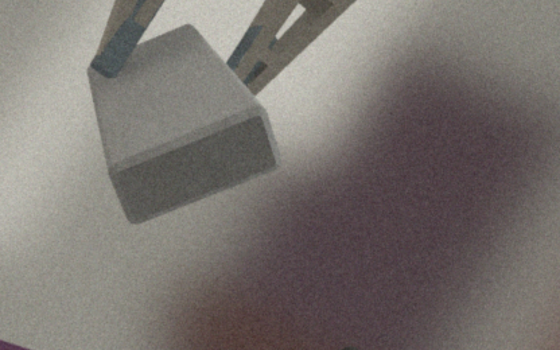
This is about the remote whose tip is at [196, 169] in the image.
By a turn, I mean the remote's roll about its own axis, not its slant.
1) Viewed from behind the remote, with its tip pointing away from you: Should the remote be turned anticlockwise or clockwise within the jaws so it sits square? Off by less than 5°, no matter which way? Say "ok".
Clockwise
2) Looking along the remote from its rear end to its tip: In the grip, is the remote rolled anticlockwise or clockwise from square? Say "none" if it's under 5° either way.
Anticlockwise
